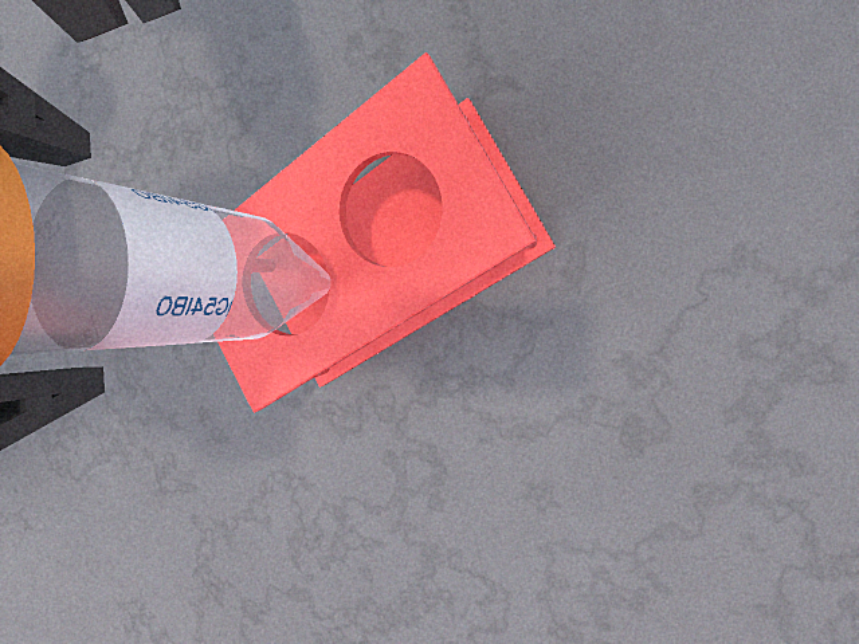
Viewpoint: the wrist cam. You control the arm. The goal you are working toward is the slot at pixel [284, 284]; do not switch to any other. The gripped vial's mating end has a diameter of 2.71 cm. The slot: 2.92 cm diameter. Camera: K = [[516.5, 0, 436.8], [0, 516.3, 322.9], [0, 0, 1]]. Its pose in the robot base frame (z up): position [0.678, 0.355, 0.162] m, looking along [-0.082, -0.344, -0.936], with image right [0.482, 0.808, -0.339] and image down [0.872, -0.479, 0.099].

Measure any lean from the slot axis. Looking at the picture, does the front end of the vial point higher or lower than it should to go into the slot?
lower
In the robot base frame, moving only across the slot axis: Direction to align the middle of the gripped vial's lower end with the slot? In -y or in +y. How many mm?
-y, 14 mm
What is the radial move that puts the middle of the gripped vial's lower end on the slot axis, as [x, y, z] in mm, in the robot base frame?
[-7.2, -13.6, 0.0]
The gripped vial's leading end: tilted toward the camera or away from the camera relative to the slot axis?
toward
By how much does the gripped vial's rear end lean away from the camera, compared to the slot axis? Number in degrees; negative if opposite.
6
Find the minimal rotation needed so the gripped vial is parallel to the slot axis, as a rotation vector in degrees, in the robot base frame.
[-3, 7, 0]
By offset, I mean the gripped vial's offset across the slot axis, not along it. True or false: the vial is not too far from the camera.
True
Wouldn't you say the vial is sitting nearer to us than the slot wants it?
Yes
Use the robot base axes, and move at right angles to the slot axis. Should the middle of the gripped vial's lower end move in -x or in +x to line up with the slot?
-x
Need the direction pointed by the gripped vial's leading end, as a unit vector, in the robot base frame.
[0.12, 0.06, -0.99]
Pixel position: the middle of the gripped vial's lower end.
(320, 283)
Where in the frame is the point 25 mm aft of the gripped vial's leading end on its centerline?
(246, 277)
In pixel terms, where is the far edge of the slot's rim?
(242, 286)
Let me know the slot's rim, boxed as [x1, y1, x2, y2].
[242, 232, 329, 335]
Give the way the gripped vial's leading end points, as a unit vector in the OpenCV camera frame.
[0.44, -0.02, 0.90]
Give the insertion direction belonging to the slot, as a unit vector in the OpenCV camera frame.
[0.34, -0.10, 0.94]
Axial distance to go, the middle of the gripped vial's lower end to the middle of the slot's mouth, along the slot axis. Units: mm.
6 mm
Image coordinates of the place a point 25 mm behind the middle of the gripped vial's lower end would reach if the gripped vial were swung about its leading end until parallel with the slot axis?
(256, 285)
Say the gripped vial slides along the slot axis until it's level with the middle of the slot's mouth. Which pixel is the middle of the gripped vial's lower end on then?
(332, 282)
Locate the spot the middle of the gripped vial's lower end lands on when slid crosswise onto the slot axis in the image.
(271, 285)
